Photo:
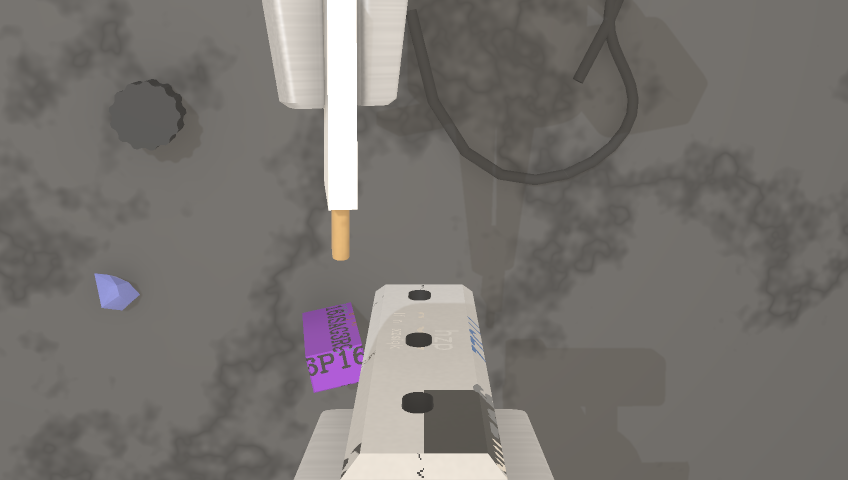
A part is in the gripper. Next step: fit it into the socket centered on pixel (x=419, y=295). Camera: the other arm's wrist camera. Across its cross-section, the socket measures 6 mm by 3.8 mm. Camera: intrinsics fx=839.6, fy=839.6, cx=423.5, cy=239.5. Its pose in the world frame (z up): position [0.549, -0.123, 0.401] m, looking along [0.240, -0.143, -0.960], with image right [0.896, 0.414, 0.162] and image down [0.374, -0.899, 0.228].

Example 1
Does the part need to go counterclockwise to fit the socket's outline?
No

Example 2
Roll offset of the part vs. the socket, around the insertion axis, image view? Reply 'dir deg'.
ccw 9.2

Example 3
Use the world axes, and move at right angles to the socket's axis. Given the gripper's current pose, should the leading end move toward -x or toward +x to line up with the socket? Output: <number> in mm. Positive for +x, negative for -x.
11

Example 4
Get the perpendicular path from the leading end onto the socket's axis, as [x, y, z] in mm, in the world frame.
[11.1, 5.0, 15.5]

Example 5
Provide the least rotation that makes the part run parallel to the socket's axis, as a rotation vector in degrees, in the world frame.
[-7, -3, 0]

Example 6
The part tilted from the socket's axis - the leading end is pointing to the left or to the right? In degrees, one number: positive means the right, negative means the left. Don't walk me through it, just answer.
-1.4

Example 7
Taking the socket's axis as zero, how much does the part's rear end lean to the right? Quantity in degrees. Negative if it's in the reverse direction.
1.4

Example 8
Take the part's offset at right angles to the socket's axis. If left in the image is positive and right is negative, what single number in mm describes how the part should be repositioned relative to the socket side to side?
-14 mm

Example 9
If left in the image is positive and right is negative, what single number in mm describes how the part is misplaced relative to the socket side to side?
+14 mm

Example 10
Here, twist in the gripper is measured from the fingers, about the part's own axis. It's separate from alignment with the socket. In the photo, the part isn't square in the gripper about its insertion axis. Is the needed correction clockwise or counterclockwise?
Counterclockwise

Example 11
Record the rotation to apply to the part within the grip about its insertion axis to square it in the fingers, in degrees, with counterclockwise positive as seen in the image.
+21.2°

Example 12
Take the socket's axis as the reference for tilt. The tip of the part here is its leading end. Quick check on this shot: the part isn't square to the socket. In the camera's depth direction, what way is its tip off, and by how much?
Away from the camera, 8.1°

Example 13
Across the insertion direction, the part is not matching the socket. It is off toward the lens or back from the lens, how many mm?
Back from the lens, 14 mm.

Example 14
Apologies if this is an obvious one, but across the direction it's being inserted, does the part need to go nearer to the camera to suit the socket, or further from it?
nearer

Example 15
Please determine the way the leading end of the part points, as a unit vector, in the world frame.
[0.41, -0.90, -0.15]

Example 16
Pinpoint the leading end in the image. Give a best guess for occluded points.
(340, 255)

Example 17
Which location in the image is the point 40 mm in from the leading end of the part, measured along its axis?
(339, 31)

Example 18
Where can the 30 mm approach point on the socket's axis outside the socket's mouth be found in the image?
(419, 115)

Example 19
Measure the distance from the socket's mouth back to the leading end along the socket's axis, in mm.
3 mm

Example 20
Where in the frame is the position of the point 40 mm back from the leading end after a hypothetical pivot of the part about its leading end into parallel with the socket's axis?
(334, 28)

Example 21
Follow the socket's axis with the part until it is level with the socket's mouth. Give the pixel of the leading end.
(341, 273)

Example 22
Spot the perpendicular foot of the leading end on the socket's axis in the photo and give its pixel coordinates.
(419, 275)
